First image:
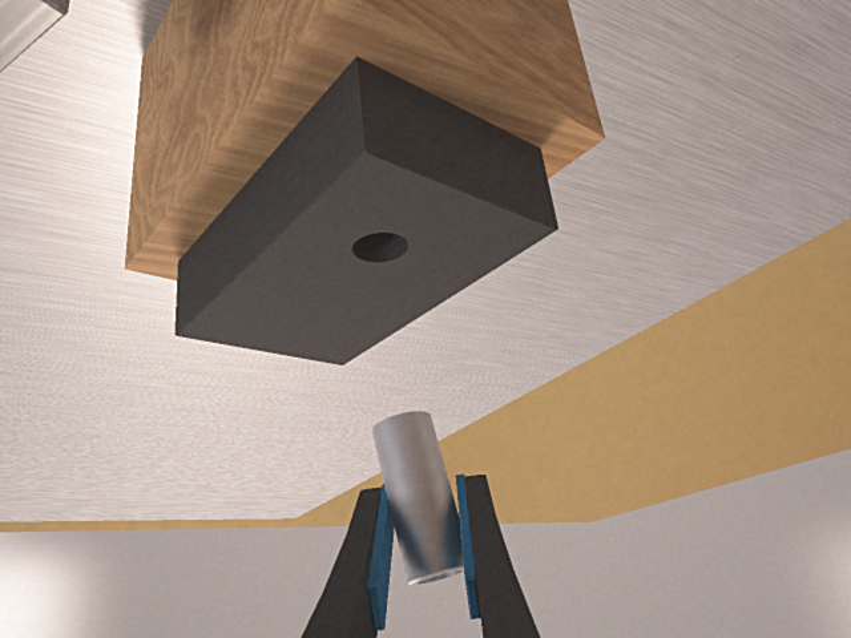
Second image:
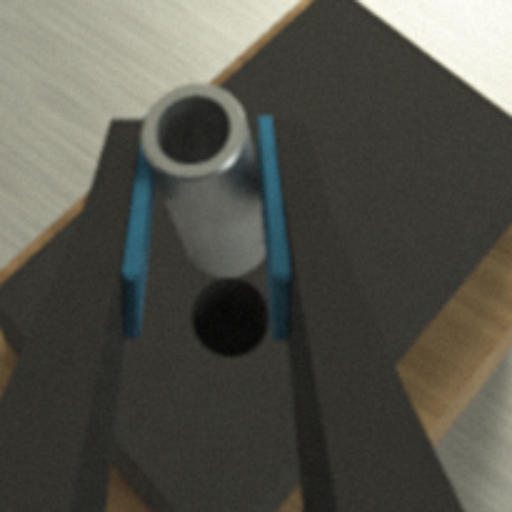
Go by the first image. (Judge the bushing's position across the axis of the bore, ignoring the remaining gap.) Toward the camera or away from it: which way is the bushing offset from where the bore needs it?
Toward
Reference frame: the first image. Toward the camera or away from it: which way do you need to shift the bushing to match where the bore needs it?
Away
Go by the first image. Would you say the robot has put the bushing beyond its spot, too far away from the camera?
No
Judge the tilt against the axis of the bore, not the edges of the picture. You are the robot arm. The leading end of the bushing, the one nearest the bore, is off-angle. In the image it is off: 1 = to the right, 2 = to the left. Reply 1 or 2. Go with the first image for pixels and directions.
2
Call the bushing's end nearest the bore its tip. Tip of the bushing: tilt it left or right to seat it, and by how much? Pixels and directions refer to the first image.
Right by 9°
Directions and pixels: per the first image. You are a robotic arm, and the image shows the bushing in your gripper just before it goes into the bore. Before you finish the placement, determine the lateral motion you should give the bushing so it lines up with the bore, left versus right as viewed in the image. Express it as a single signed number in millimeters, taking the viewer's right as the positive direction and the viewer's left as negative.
-0.8 mm
